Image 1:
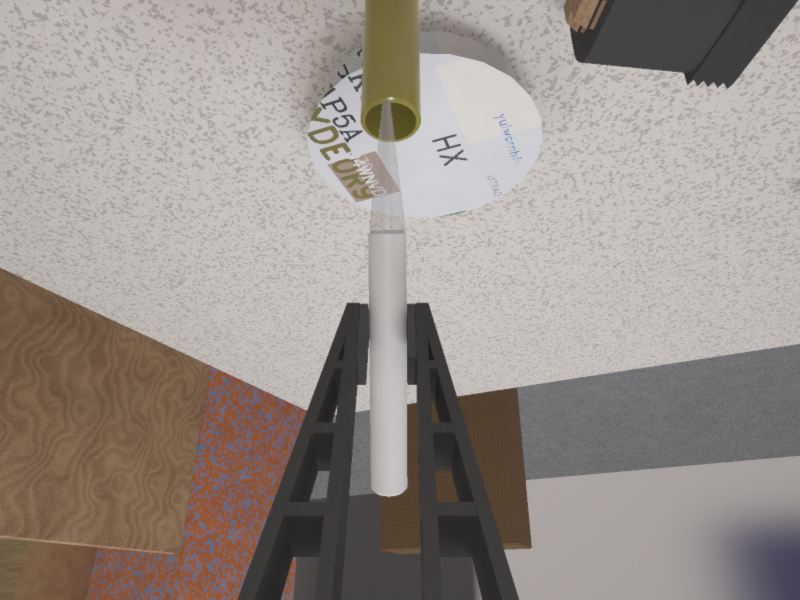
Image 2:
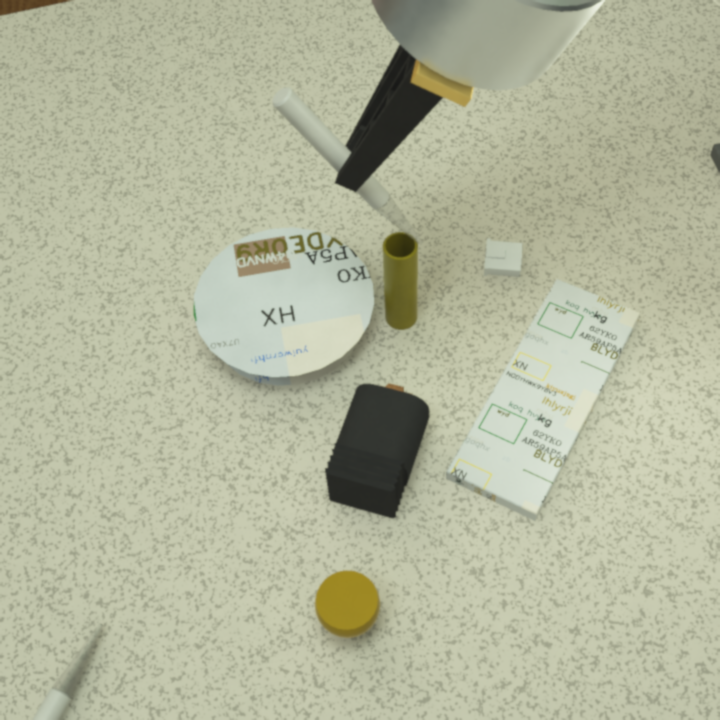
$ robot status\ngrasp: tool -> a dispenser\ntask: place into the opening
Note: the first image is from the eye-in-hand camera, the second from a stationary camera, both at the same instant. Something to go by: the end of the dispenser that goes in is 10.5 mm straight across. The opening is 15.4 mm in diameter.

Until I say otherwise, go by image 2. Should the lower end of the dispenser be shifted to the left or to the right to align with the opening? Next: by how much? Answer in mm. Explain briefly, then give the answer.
Tip at (421, 243), opening at (400, 245)
Gap along the axis ≈ 3.0 mm
Pushed straight in, it lands at (421, 246)
Its miss has a component of 21.1 px to the right
Scale that way ≈ 1.96 px/mm
Offset = 21.1 / 1.96 = 10.8 mm
Final answer: Left, 10.8 mm
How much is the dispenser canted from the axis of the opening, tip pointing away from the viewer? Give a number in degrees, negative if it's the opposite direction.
-7
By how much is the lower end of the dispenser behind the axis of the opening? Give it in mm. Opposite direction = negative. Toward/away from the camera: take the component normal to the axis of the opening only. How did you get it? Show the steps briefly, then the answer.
Image 2: tip at (421, 243), opening at (400, 245)
Image 1: tip at (386, 101), opening at (390, 121)
Let g be the gap along the axis, d the offset away from image 2's camera, and s the offset to the right in image 2
s ≈ 10.8 mm
In image 2 it looks 0.9 mm out along the axis: 0.61 g + 0.8 d - 0.01 s = 0.9
In image 1 it looks -1.2 mm across the axis (right is positive): -0.98 d - 0.2 s = -1.2
Solving: g = 2.9 mm, d = -1.0 mm
Final answer: -1.0
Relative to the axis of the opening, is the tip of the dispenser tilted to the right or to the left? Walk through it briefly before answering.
Tip at (421, 243)
50 mm back along its center line: (364, 183)
If it were straight, that would be at (422, 178)
The difference has a component of 58.2 px to the left
At about 2.1 px/mm, that's 58.2 / 2.1 = 27.7 mm
Its tail end leans asin(27.7 / 50) = 34° that way, so its tip points to the right
Final answer: Right
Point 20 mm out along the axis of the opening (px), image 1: (390, 174)
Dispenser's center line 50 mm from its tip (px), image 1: (387, 279)
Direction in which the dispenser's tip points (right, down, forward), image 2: [0.58, 0.51, 0.63]
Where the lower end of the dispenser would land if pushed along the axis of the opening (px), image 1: (386, 93)
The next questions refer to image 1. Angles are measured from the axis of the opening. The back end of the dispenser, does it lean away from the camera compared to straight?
Yes
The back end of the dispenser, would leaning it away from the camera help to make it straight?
No
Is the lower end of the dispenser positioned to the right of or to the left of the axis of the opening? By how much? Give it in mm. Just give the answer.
Left, 1.3 mm
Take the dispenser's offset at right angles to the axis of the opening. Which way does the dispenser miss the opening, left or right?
left
